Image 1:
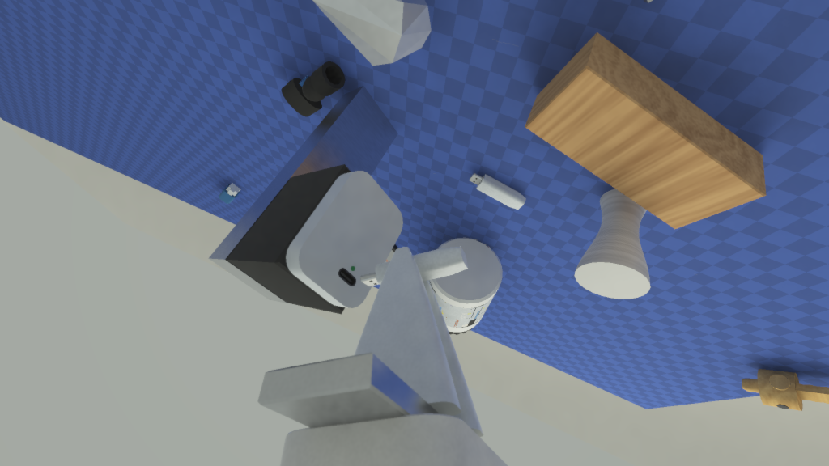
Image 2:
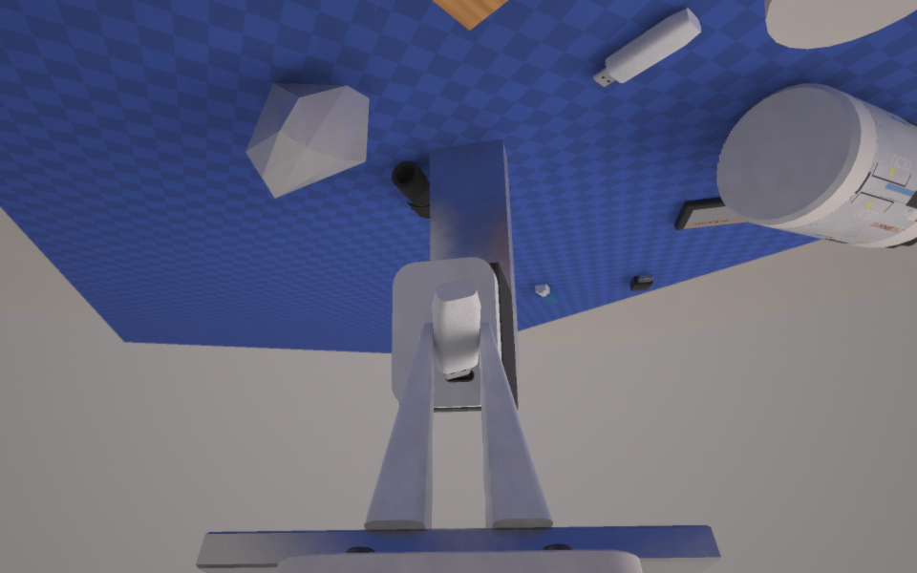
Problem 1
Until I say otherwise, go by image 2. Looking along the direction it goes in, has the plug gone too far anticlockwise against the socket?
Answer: Yes
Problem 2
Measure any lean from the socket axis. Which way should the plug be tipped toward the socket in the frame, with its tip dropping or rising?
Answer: rising
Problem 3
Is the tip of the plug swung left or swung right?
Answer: It's swung left.
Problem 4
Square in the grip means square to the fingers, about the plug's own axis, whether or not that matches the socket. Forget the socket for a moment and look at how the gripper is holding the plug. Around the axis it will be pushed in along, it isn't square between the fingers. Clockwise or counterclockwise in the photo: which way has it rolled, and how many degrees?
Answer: counterclockwise, 16 degrees
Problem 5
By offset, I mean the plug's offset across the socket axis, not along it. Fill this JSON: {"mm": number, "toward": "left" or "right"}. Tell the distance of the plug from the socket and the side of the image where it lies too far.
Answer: {"mm": 1, "toward": "right"}
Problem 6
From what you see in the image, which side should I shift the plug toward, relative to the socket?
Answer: The left
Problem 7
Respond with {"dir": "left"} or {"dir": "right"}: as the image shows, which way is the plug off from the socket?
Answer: {"dir": "right"}
